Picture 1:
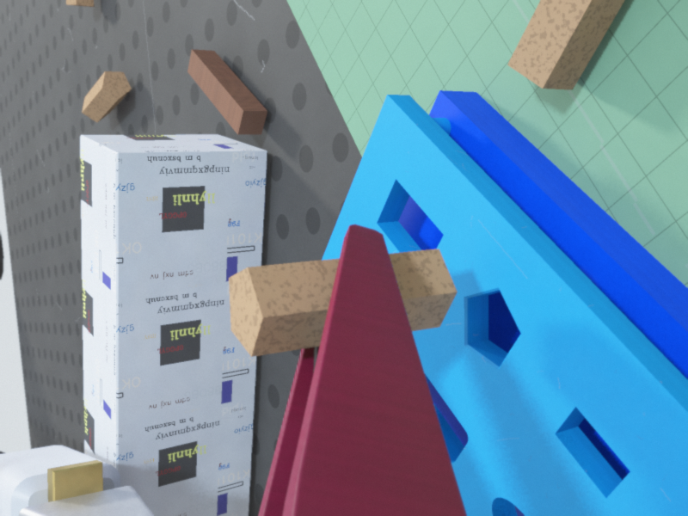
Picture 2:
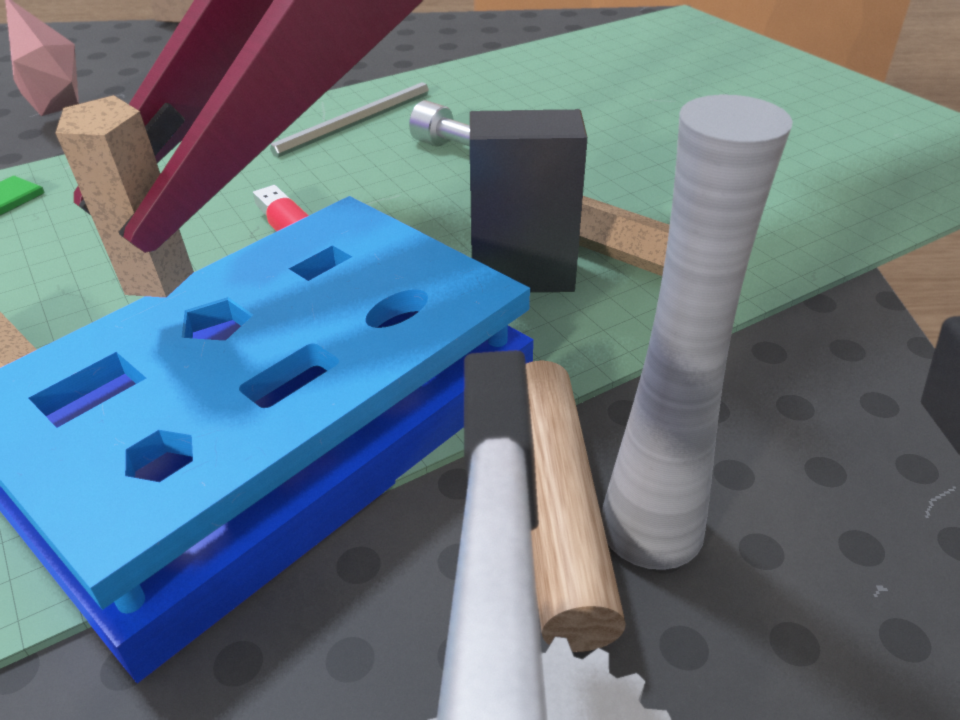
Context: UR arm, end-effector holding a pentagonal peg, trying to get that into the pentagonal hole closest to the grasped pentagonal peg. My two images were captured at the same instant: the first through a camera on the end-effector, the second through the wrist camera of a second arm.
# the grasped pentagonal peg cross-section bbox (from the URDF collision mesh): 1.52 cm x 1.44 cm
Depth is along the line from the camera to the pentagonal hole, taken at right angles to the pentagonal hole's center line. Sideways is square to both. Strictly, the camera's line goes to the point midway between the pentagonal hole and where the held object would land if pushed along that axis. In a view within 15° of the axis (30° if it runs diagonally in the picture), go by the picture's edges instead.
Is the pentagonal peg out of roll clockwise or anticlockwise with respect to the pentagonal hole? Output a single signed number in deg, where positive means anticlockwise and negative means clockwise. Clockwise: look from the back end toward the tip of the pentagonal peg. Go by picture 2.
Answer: 0
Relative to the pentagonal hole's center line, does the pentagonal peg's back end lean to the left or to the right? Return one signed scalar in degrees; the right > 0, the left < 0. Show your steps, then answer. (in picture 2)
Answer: Tip at [157, 277]
30 mm back along its center line: [111, 158]
If it were straight, that would be at [117, 152]
The difference has a component of 6.5 px to the left
At about 5.41 px/mm, that's 6.5 / 5.41 = 1.2 mm
Its back end leans asin(1.2 / 30) = 2° that way, so its tip points to the right
So: -2
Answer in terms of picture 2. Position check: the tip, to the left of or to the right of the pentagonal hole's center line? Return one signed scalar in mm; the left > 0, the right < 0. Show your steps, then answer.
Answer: Tip at [157, 277], pentagonal hole at [214, 319]
Gap along the axis ≈ 13.0 mm
Pushed straight in, it lands at [172, 323]
Its miss has a component of 42.0 px to the left
Scale that way ≈ 4.52 px/mm
Offset = 42.0 / 4.52 = 9.3 mm
So: 9.3
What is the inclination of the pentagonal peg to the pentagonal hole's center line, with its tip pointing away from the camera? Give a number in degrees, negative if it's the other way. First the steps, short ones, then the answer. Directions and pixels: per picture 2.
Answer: Tip at [157, 277]
30 mm back along its center line: [111, 158]
If it were straight, that would be at [117, 152]
The difference has a component of 4.7 px nearer to the camera
At about 2.2 px/mm, that's 4.7 / 2.2 = 2.1 mm
Its back end leans asin(2.1 / 30) = 4° that way, so its tip points further from the camera
So: 4
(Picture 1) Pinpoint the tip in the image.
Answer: [431, 286]
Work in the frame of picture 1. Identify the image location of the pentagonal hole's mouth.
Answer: [488, 326]
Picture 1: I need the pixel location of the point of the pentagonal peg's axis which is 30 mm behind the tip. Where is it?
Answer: [292, 303]
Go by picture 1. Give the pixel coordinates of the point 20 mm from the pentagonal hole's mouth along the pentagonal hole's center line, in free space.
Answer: [411, 341]
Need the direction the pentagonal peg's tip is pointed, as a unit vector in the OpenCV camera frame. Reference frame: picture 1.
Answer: [0.87, -0.08, 0.49]
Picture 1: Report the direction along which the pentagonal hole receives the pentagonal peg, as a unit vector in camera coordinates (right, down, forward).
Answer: [0.83, -0.09, 0.56]
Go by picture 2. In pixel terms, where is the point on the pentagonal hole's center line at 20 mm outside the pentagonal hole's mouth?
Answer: [194, 247]
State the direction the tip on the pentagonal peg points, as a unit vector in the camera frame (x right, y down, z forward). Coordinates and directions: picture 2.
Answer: [0.02, 0.70, 0.71]
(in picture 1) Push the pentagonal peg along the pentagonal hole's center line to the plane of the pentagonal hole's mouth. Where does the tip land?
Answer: [480, 279]
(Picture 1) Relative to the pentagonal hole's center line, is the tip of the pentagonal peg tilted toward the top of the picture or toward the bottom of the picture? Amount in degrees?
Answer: down, 1°
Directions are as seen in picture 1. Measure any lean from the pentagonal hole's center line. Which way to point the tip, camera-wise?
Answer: Away from the camera.
